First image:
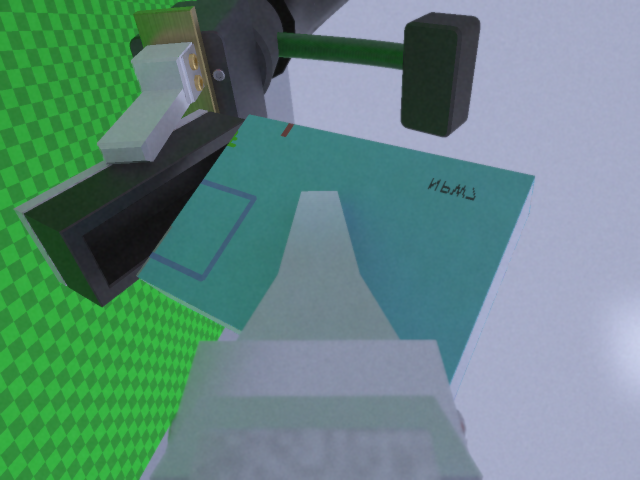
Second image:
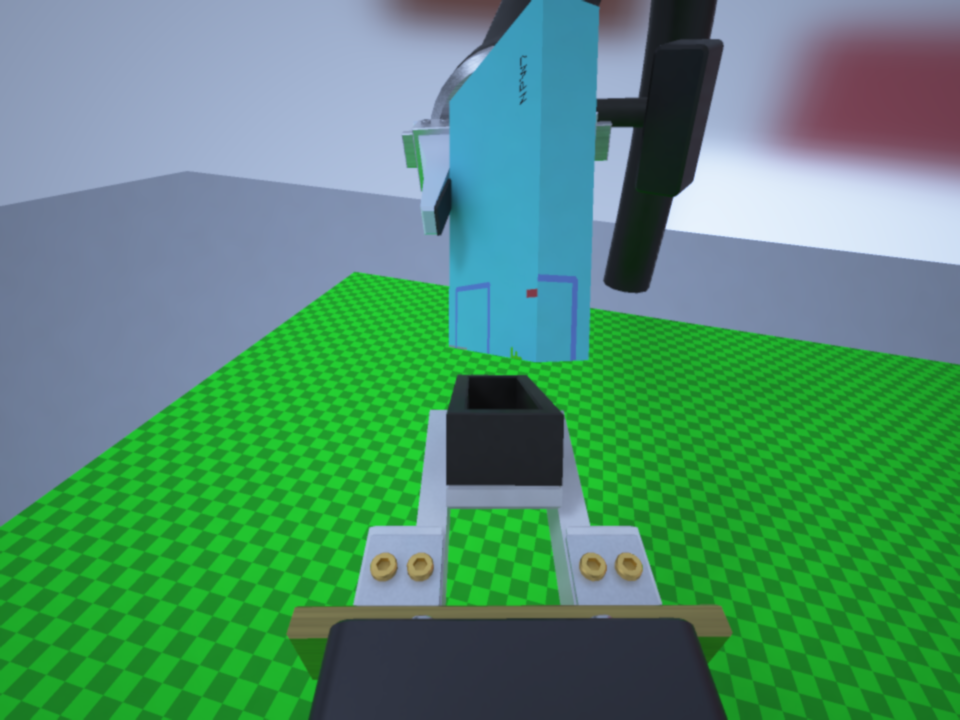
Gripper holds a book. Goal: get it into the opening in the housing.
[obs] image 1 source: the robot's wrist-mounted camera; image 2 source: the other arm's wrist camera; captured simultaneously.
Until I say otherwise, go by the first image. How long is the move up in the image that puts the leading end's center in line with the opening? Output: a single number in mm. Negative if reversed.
-3.4

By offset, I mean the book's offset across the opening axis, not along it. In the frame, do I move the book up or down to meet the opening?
down

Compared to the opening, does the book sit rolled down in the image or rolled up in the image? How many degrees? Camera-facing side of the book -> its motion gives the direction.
down, 24°

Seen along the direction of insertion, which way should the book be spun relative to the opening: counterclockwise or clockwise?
It should be spun clockwise.

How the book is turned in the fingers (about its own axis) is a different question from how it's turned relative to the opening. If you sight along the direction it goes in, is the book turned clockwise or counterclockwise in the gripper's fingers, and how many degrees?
Counterclockwise, 31 degrees

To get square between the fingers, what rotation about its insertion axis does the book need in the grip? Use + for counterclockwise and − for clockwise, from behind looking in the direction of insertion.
-31°

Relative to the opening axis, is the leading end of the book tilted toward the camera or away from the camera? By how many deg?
0°

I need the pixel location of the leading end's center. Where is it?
[209, 204]

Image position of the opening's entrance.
[180, 205]

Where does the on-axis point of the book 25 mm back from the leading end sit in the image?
[273, 226]

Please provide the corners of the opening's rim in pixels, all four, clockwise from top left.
[84, 236], [239, 137], [248, 182], [110, 286]

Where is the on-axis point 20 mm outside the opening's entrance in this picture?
[226, 222]

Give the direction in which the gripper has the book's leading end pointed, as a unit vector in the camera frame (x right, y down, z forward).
[-0.83, -0.29, 0.47]

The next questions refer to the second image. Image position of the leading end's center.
[506, 352]

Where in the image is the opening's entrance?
[497, 389]

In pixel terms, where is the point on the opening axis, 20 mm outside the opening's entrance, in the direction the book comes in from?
[497, 325]

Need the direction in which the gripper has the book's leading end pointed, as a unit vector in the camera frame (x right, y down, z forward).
[-0.01, 1.00, 0.09]

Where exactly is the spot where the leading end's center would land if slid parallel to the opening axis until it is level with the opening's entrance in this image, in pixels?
[506, 390]

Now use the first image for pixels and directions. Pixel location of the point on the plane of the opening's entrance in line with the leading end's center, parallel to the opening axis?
[183, 194]
